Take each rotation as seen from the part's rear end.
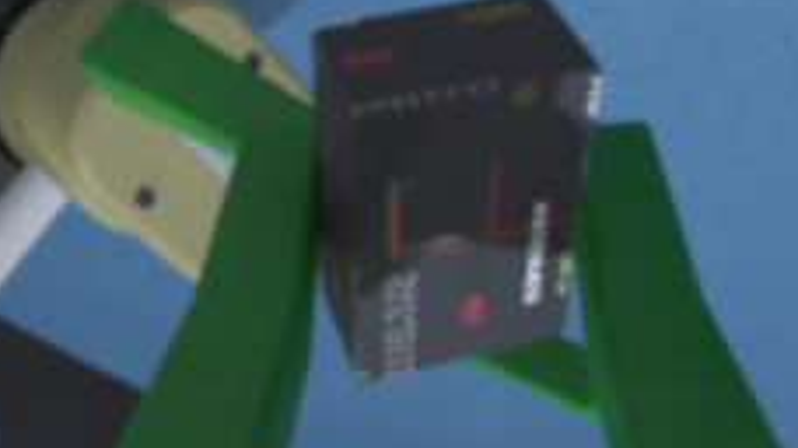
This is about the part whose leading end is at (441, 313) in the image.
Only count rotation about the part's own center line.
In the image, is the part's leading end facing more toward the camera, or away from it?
away
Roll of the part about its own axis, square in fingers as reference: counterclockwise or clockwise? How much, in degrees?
counterclockwise, 20 deg
